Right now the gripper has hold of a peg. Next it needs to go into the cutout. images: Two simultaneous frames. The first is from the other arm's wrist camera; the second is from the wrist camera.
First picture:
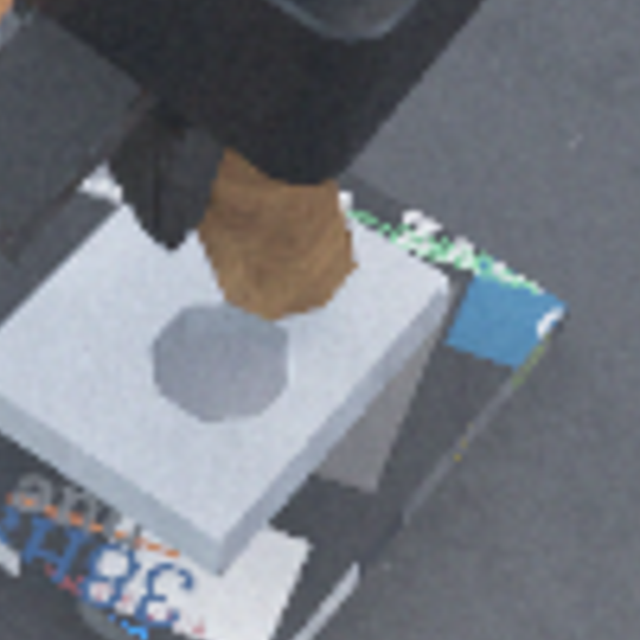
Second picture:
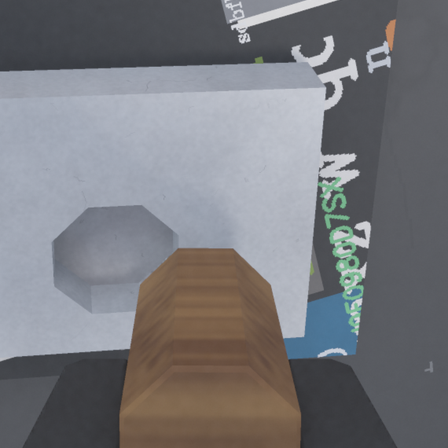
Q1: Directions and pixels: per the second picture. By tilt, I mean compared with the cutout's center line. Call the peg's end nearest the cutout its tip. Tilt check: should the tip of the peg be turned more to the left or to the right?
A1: left

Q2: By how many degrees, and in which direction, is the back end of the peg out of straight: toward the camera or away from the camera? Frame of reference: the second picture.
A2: 14°, toward the camera

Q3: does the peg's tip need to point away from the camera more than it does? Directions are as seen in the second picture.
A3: no

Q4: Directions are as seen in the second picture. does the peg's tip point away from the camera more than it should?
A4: yes

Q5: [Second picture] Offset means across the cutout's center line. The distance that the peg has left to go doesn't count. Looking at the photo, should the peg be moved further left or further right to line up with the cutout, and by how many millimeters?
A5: Further left, 11.7 mm

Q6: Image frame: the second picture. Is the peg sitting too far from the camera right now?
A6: Yes
